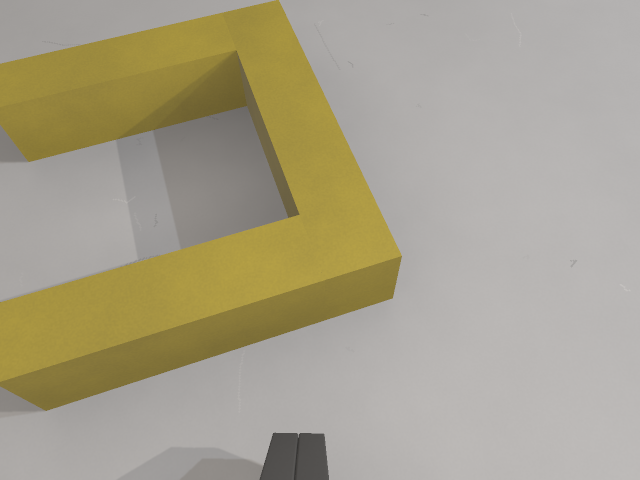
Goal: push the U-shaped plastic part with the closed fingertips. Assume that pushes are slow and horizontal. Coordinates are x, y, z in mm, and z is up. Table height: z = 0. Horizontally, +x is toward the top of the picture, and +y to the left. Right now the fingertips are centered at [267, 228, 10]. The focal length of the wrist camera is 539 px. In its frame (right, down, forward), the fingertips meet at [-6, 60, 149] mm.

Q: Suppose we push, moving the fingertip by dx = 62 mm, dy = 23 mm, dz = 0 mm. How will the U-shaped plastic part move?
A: It slides along with almost no turn.

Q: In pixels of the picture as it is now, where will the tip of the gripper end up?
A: [235, 259]

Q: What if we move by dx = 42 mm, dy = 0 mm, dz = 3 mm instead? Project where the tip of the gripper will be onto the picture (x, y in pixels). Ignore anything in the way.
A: [300, 311]

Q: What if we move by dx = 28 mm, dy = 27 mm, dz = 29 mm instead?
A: [189, 323]

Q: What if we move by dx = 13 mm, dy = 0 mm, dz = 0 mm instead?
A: [300, 408]
